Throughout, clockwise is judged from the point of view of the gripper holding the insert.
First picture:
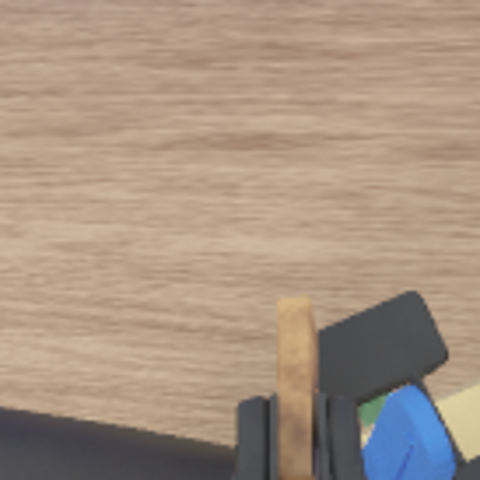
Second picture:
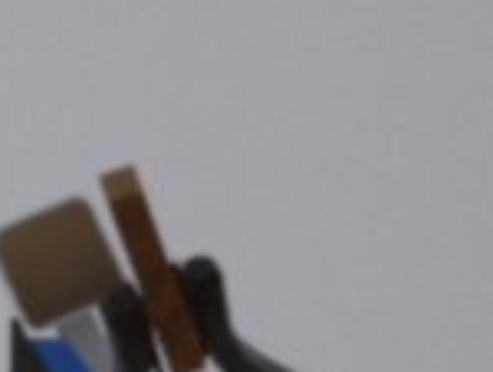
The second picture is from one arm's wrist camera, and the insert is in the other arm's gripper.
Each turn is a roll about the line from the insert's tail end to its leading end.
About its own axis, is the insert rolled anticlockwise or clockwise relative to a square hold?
Anticlockwise
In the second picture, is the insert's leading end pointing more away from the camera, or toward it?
Toward
